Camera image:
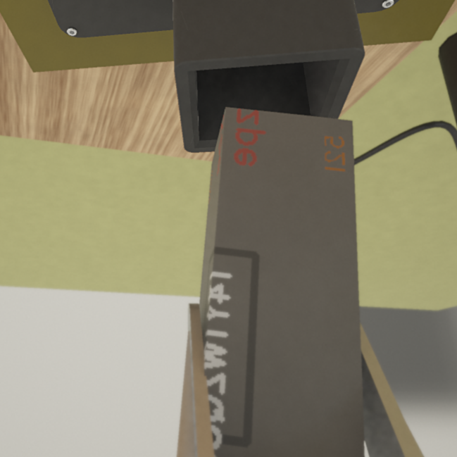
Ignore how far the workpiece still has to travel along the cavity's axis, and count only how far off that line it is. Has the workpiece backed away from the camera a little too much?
No
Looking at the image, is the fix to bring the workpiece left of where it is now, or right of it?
The fix is to bring it left.
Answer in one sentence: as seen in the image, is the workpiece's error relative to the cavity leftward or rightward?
Its error is rightward.
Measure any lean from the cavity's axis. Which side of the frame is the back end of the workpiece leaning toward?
Left
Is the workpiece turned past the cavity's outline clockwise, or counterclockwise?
clockwise
